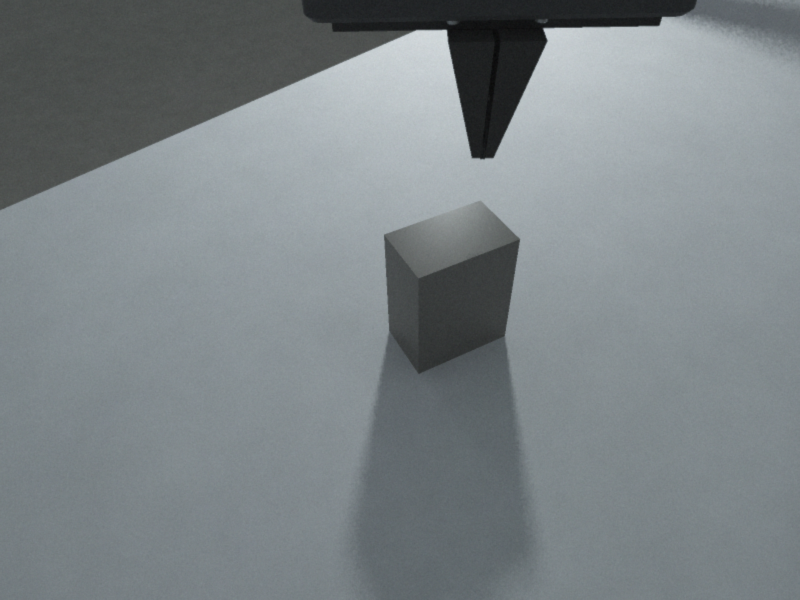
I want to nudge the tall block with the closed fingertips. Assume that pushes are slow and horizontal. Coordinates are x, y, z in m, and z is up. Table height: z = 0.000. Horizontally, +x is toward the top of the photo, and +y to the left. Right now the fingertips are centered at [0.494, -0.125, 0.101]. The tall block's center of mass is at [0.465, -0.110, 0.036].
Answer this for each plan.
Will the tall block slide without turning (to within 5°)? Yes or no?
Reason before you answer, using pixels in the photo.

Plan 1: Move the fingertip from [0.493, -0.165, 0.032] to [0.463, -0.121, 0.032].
Center of mass: [448, 289]
Path: [544, 257] to [469, 297]
Looking along the push, its line passes 0.008 m left of the center of mass.
Pushing on the left turns it clockwise.
Answer: No
